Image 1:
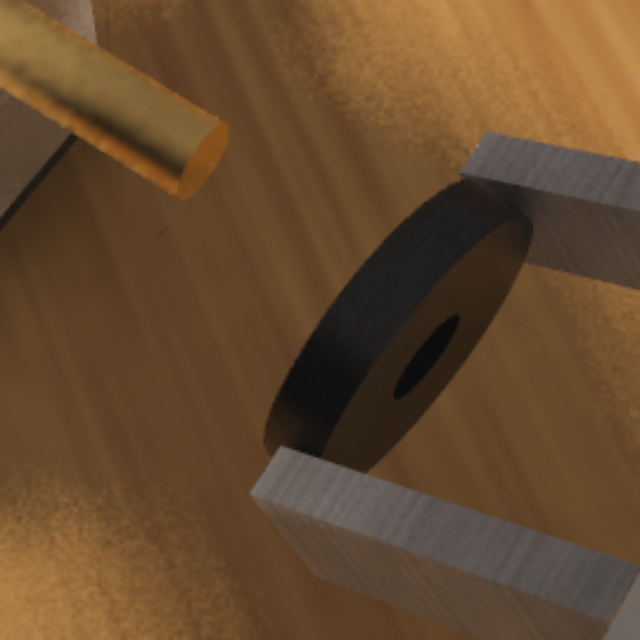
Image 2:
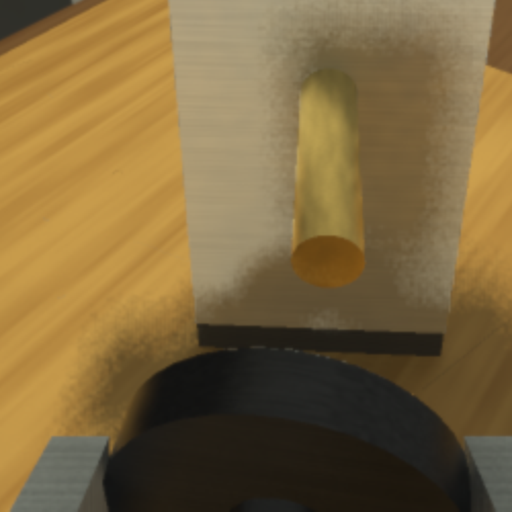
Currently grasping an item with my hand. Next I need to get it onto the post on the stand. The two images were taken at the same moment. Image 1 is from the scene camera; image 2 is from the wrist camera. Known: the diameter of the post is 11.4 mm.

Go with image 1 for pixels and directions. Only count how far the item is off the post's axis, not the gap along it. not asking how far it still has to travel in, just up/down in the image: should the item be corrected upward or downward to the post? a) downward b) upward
b

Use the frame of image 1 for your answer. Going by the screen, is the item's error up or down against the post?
The error is down on the screen.

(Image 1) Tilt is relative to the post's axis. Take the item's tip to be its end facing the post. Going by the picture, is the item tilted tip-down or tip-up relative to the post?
tip-up

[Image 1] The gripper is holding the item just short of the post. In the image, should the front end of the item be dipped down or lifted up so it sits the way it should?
down

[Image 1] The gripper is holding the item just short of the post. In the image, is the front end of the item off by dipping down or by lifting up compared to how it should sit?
up

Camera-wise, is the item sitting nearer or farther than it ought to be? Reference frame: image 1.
farther

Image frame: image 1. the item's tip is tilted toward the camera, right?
no

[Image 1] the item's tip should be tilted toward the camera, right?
yes
